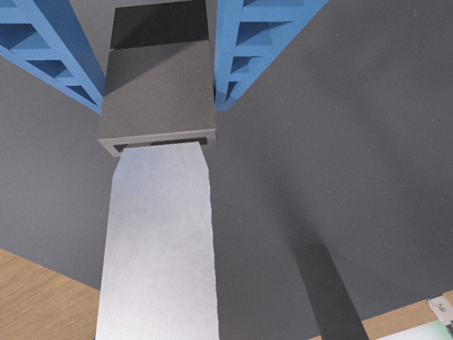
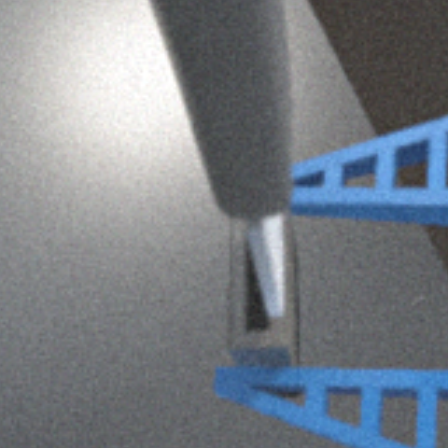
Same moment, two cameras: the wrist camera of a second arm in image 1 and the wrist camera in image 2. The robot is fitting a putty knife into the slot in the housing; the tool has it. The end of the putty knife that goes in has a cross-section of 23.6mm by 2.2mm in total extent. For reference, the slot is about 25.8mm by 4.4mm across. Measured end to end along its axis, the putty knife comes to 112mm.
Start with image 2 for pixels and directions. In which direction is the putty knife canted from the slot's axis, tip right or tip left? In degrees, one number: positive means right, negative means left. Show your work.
Tip at (278, 261)
50 mm back along its center line: (256, 151)
If it were straight, that would be at (254, 151)
The difference has a component of 2.2 px right
At about 7.78 px/mm, that's 2.2 / 7.78 = 0.3 mm
Its rear end leans asin(0.3 / 50) = 0° that way
Answer: 0
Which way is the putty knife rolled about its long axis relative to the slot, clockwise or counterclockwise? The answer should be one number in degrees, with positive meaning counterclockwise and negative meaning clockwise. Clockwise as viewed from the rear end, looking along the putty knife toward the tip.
0
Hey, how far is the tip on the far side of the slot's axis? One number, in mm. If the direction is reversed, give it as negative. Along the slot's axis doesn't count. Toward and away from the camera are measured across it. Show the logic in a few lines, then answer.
Image 2: tip at (278, 261), slot at (257, 260)
Image 1: tip at (161, 146), slot at (161, 144)
Let g be the gap along the axis, d the offset away from image 2's camera, and s the offset to the right in image 2
s ≈ 3.4 mm
In image 2 it looks -1.2 mm out along the axis: 0.3 g + 0.95 d - 0.03 s = -1.2
In image 1 it looks 0.3 mm out along the axis: 0.87 g + 0.23 d - 0.44 s = 0.3
Solving: g = 2.6 mm, d = -2.0 mm
Answer: -2.0
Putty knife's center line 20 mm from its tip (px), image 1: (160, 221)
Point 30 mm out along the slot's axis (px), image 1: (159, 257)
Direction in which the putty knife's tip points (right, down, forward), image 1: [-0.08, -0.90, 0.42]
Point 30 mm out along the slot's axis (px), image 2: (241, 202)
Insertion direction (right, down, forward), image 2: [-0.09, 0.36, 0.93]
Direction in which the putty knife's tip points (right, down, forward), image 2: [-0.10, 0.36, 0.93]
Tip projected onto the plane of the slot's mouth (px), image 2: (279, 265)
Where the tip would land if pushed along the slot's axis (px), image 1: (162, 137)
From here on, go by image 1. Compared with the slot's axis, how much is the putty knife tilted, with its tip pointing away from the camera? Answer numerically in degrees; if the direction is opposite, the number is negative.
0
